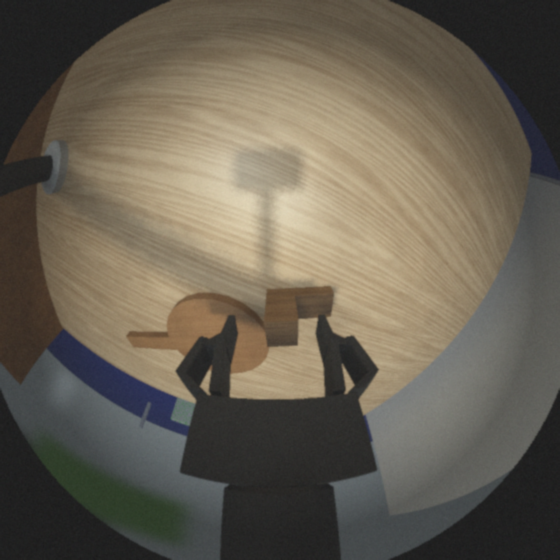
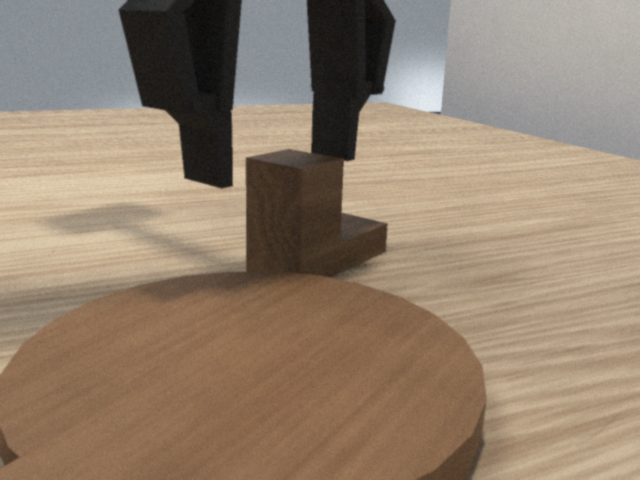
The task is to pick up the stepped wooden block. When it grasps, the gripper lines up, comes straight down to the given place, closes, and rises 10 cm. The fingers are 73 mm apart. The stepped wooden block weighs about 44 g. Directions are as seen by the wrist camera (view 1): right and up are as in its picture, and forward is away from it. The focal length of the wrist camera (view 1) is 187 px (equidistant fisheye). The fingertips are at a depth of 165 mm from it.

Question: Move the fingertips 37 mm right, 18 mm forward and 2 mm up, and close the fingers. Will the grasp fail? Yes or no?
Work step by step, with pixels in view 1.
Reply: Open fingertips: (277, 319) and (347, 317)
Their height above the table: 34 mm
Way in: a finger hits the stepped wooden block at (277, 343).
Answer: Yes

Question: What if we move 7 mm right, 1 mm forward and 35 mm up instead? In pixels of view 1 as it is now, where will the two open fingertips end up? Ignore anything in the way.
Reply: (243, 286) and (324, 286)

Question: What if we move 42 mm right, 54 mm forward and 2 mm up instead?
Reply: (282, 312) and (341, 311)

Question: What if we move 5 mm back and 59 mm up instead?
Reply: (234, 259) and (318, 259)
